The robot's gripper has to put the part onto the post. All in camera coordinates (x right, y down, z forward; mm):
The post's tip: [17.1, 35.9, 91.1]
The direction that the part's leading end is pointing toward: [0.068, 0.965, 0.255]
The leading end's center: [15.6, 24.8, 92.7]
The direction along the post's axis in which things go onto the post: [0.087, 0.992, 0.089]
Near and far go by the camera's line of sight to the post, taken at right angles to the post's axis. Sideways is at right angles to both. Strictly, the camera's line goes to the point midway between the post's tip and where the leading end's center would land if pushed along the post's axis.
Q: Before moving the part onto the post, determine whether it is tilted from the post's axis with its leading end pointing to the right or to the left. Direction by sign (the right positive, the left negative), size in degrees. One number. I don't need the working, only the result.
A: -2
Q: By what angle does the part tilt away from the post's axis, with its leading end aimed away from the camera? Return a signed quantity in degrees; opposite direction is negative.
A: 9
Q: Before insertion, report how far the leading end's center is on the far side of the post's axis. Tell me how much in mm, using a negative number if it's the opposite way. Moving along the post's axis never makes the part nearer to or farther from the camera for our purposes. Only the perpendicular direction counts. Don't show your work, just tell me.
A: 3
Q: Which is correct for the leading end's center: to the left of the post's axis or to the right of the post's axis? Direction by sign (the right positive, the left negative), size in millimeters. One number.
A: -1
